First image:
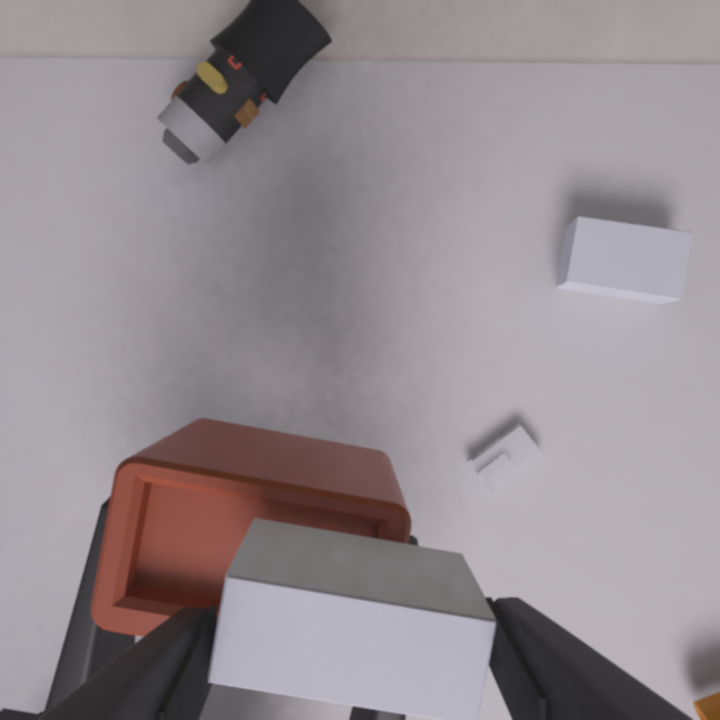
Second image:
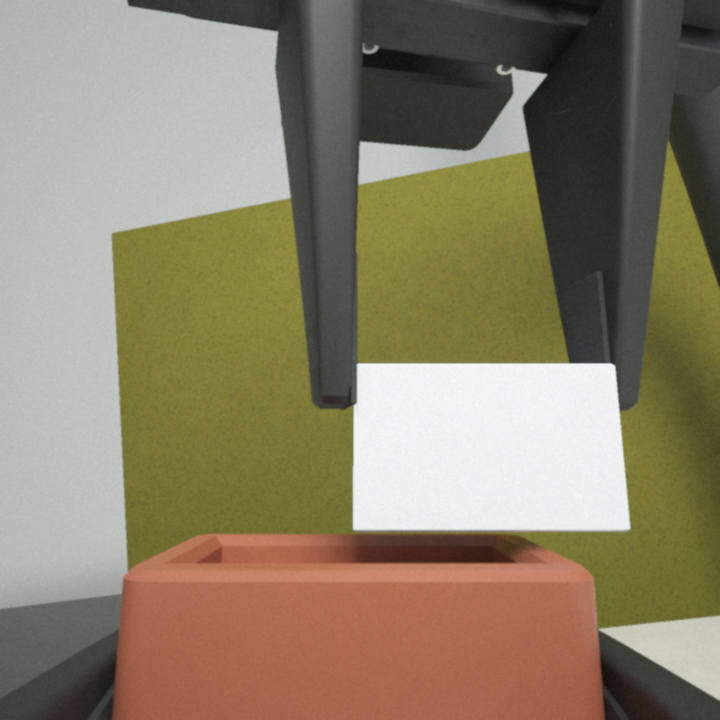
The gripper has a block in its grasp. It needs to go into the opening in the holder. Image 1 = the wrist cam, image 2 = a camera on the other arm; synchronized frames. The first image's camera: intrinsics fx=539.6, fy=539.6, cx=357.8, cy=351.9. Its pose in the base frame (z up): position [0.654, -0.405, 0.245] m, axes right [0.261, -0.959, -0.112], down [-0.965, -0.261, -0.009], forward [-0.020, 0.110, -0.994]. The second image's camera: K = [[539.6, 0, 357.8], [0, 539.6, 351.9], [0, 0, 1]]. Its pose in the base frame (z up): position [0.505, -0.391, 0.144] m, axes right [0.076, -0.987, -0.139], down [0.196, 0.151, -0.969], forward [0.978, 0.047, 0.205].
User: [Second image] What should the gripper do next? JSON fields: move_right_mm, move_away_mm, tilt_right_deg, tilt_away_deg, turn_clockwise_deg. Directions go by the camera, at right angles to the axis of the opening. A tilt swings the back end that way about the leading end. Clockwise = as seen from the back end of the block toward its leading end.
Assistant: {"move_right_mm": -21.3, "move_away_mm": -4.8, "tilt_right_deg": 0, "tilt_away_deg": 0, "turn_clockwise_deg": 0}

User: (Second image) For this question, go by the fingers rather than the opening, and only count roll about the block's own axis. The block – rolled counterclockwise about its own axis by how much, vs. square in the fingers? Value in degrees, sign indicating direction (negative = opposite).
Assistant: -11.4

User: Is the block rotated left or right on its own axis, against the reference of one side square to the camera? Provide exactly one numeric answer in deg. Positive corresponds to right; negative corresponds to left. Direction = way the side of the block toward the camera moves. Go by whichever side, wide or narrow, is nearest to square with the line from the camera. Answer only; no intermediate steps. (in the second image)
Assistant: 12.6
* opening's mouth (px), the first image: [250, 563]
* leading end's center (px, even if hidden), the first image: [351, 576]
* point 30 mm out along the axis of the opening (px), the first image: [218, 640]
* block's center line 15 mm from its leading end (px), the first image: [351, 612]
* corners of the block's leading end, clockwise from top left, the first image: [256, 519], [459, 554], [444, 632], [242, 598]
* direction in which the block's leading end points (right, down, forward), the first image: [-0.02, -0.03, 1.00]
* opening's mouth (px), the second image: [356, 547]
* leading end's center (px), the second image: [479, 525]
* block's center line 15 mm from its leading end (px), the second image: [475, 439]
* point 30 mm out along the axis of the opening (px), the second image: [356, 374]
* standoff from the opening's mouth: 3.3 mm
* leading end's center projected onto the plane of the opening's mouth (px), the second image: [480, 545]
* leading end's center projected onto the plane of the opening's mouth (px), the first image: [351, 569]
